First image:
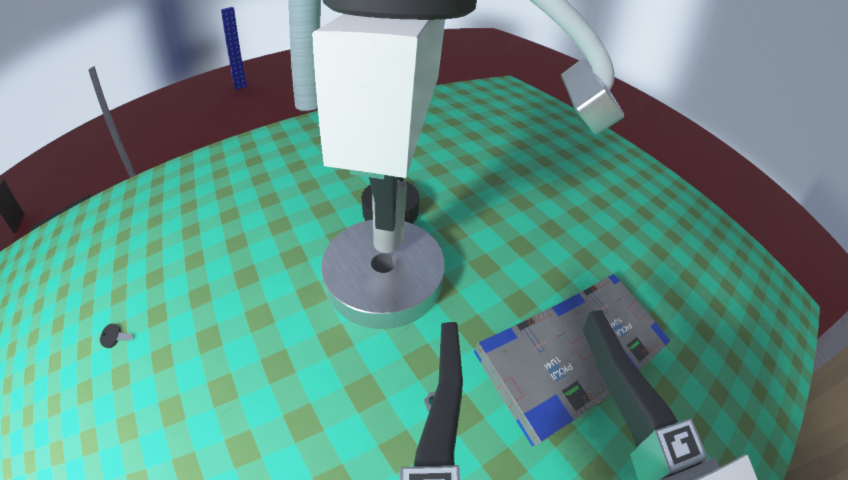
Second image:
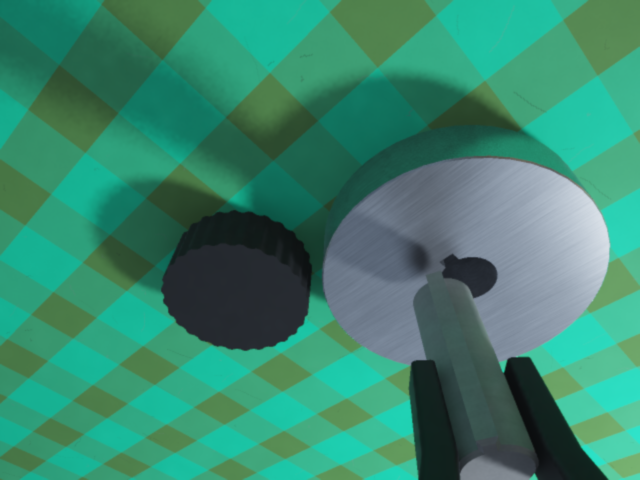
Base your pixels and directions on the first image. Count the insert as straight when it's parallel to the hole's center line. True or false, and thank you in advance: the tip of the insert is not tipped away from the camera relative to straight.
False
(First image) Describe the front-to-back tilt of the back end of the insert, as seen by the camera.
Leaning toward the camera
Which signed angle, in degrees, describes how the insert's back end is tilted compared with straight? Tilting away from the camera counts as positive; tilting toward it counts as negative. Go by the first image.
-3.8°
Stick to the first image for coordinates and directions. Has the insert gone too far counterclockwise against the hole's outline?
No
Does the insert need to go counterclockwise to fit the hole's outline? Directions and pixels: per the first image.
Yes
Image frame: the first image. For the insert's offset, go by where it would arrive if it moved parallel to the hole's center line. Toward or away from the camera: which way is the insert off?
Away from the camera
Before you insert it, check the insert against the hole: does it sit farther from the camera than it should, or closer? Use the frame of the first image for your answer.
Farther
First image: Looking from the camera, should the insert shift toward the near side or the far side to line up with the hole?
Near side
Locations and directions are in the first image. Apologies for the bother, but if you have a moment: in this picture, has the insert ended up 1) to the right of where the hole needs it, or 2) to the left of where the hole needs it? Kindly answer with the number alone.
1
